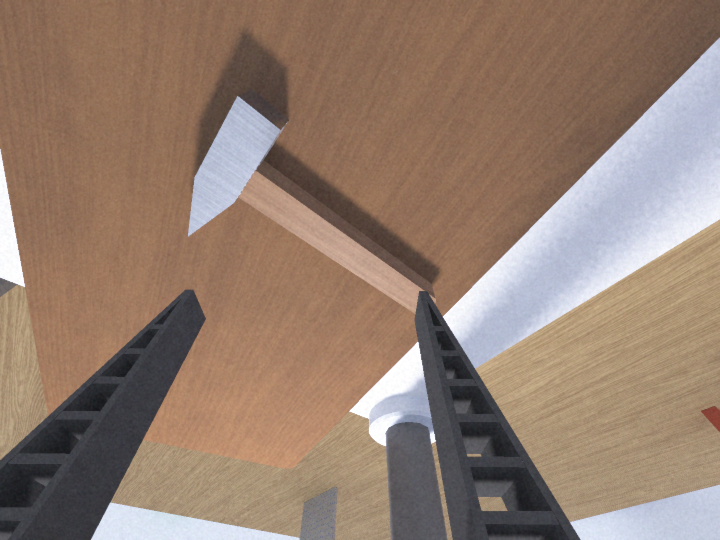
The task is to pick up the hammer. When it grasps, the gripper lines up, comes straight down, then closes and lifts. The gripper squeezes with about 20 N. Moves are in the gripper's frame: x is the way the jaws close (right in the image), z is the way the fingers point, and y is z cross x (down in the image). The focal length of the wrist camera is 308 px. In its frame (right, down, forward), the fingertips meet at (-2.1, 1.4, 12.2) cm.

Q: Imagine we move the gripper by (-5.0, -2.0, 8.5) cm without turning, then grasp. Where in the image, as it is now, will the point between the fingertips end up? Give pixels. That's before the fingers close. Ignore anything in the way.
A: (237, 177)

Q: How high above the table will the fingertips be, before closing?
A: 1.7 cm

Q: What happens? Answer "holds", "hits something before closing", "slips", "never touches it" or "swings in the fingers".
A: holds
